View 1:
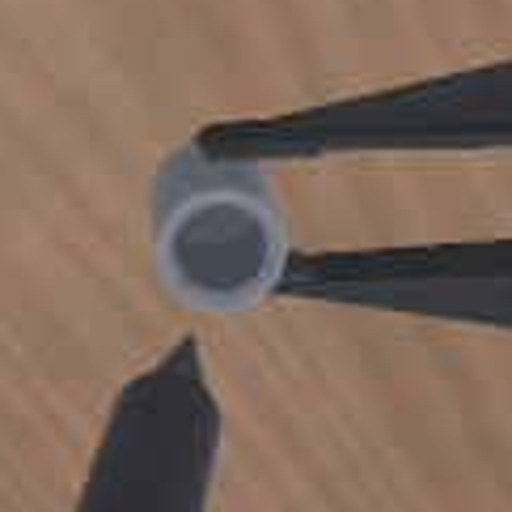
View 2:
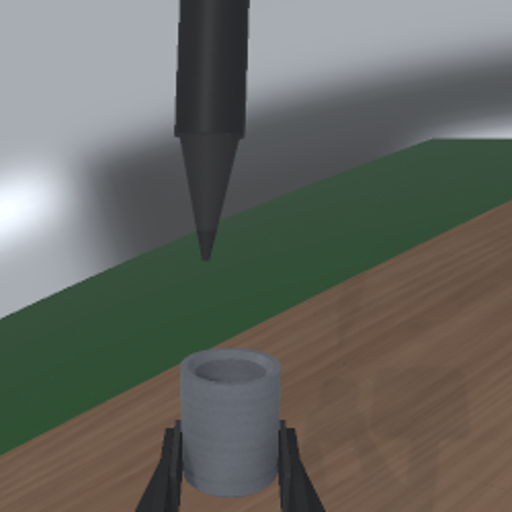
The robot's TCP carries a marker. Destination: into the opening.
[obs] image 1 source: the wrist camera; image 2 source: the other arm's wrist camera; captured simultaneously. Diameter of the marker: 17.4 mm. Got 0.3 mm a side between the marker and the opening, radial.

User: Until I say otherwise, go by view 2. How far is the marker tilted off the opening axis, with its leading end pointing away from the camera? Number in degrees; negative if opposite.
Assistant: -10

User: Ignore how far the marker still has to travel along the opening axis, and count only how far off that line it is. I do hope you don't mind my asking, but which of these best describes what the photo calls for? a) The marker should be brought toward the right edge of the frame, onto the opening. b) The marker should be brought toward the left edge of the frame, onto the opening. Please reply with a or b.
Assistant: a

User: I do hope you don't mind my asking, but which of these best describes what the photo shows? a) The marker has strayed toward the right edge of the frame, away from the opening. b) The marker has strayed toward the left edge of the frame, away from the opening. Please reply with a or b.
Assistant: b

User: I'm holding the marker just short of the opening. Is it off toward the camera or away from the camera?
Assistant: It's off away from the camera.

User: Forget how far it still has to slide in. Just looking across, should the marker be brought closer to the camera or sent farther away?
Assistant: closer
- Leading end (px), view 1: (189, 340)
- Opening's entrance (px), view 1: (220, 252)
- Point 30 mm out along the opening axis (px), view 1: (234, 320)
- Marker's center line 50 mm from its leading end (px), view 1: (148, 480)
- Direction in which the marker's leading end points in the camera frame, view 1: [0.15, -0.47, 0.87]
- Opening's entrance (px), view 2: (230, 365)
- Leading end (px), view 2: (205, 261)
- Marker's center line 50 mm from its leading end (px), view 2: (212, 63)
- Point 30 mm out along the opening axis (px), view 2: (230, 247)
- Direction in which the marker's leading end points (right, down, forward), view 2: [-0.03, 0.98, 0.22]
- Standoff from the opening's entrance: 24.8 mm
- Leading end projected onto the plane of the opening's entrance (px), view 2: (206, 354)
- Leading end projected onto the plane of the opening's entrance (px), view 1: (181, 283)
